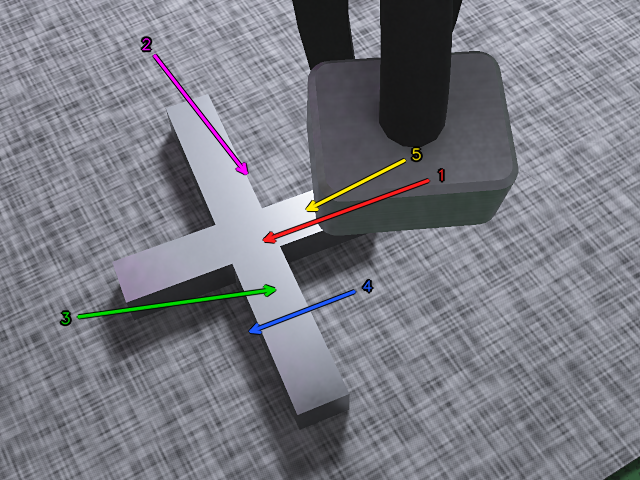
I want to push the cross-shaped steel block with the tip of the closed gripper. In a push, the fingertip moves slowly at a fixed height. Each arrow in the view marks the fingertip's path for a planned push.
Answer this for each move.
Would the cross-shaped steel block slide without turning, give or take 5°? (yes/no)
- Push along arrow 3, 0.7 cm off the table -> no
